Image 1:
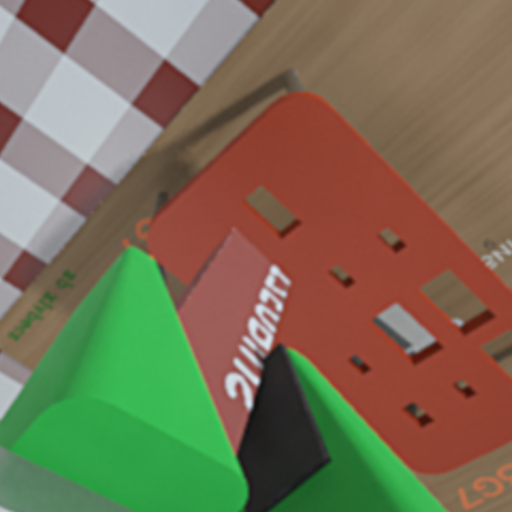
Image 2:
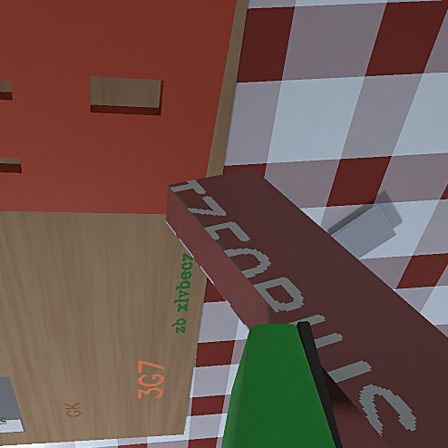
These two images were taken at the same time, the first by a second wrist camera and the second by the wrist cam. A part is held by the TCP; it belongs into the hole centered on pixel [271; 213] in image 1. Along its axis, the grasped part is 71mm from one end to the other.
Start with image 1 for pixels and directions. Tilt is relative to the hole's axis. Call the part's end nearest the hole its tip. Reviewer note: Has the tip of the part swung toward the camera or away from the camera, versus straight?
The tip has swung 13° away from the camera.
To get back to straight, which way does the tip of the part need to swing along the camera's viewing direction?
Toward the camera
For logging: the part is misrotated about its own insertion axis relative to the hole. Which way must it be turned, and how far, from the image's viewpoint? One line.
clockwise 4 degrees
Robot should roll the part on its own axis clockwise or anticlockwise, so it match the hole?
clockwise
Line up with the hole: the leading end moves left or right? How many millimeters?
7.0 mm right
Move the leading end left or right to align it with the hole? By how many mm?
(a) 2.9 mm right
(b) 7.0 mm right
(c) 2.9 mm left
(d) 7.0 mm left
b
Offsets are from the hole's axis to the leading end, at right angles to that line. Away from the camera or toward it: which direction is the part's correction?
Away from the camera.
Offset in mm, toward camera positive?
11.3 mm
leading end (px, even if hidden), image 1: [251, 263]
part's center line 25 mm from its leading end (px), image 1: [231, 303]
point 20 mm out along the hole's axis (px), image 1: [276, 244]
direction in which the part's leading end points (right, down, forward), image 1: [0.34, -0.33, 0.88]
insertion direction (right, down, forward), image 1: [0.12, -0.53, 0.84]
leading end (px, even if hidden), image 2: [207, 193]
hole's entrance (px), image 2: [126, 96]
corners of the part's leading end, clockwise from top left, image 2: [170, 186], [246, 171], [241, 199], [168, 214]
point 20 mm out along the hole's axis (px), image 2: [131, 128]
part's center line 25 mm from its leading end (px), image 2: [277, 267]
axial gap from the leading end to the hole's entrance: 47.0 mm
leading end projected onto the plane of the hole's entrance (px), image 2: [176, 103]
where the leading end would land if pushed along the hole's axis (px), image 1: [244, 184]
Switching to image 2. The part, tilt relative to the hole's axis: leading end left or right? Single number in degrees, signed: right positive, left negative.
-16
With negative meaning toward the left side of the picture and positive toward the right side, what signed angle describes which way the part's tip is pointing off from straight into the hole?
-16°
